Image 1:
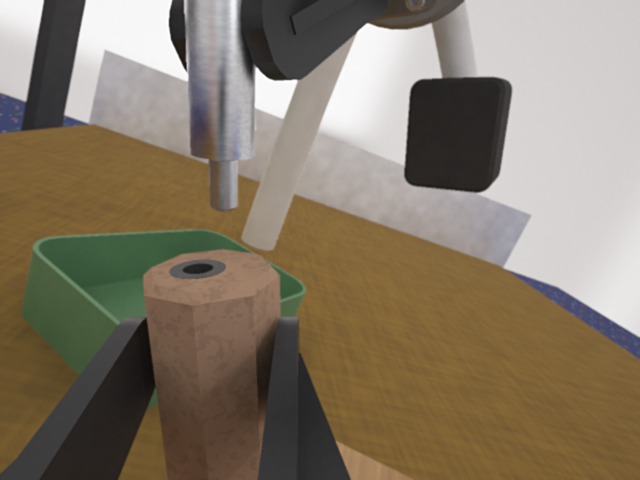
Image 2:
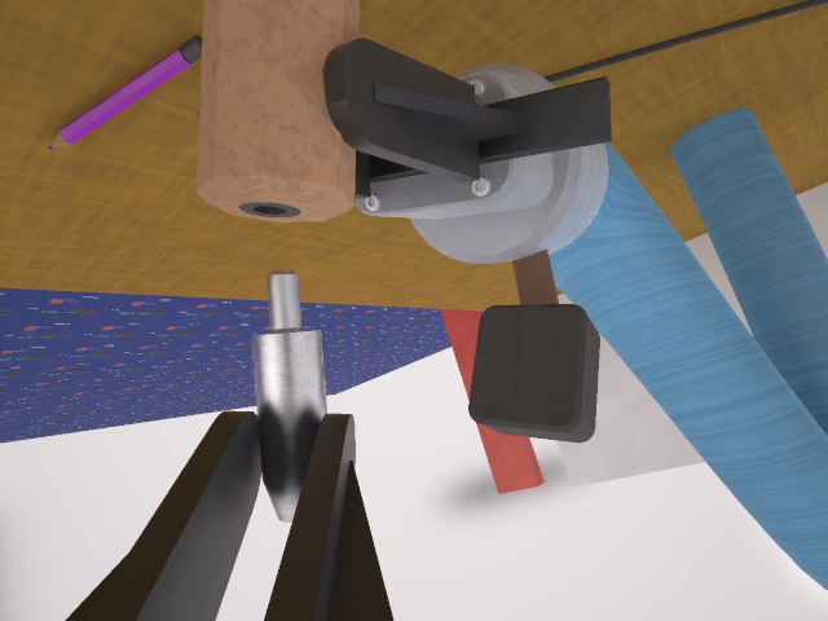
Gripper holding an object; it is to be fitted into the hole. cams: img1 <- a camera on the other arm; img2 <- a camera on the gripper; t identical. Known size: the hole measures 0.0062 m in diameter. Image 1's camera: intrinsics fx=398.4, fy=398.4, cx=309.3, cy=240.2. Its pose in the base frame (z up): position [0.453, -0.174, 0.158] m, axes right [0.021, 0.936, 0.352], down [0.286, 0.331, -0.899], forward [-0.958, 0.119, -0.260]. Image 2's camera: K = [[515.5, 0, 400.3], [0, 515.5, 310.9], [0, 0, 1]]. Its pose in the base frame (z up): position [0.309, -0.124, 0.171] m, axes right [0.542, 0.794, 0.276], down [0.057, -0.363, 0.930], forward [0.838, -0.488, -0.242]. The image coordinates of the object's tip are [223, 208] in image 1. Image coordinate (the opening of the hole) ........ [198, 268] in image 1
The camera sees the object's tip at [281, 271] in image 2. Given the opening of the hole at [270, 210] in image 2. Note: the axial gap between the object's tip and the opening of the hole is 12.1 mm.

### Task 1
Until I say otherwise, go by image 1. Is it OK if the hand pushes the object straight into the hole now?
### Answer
No. Tilt the object's back end 3° left and 6° to the far side, pivoting on its tip. Shift the object 0.6 cm left and 0.1 cm to the near side. Then guide it straight in.
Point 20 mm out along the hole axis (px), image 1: [189, 171]
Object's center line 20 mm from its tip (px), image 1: [222, 105]
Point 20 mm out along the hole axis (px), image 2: [266, 316]
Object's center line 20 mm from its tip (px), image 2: [290, 383]
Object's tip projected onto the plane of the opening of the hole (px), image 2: [283, 203]
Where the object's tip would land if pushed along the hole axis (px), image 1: [227, 265]
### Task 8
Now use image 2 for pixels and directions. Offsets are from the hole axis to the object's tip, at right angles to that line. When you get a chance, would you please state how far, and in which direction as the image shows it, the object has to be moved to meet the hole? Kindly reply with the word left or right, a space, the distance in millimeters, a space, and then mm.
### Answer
left 2 mm
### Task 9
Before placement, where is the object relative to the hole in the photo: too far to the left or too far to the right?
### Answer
It's too far to the right.
